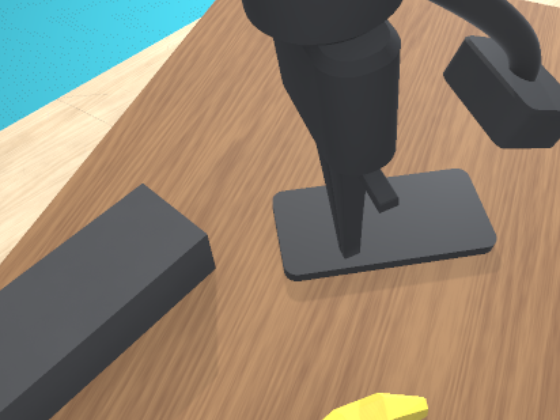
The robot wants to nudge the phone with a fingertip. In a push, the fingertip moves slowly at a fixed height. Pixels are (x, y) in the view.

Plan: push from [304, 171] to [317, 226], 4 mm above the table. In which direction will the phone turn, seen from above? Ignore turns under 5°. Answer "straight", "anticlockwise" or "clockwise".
anticlockwise
